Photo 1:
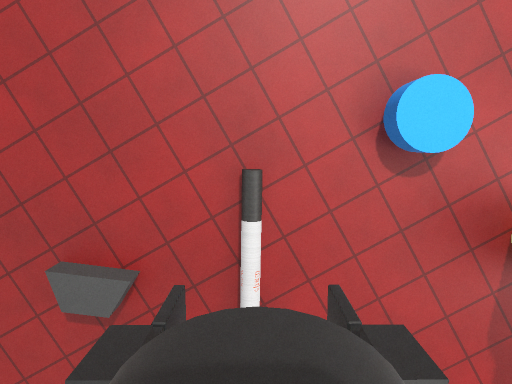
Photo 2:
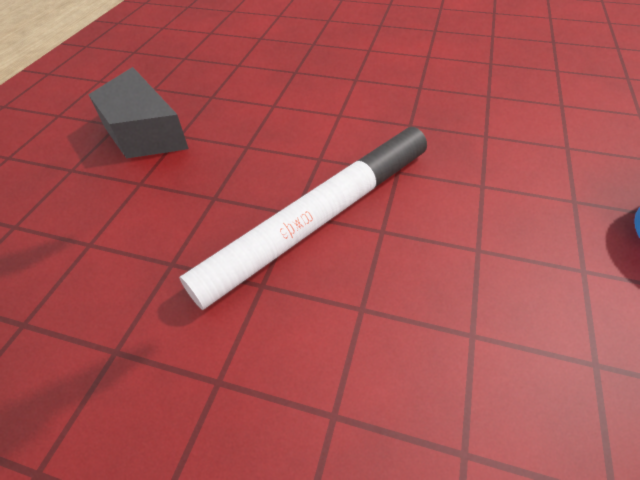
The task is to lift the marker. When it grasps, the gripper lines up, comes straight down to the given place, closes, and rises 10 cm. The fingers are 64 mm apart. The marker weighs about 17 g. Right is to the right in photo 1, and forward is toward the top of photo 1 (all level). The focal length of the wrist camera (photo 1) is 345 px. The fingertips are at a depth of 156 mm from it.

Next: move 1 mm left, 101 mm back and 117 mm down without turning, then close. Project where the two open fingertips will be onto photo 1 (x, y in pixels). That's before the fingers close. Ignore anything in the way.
(216, 356) and (293, 356)

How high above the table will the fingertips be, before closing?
12 mm

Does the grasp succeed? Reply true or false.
false

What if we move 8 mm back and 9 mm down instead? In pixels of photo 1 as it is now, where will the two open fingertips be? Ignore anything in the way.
(190, 312) and (322, 312)

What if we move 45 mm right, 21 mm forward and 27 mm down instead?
(281, 244) and (403, 244)

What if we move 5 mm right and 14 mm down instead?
(201, 293) and (331, 292)
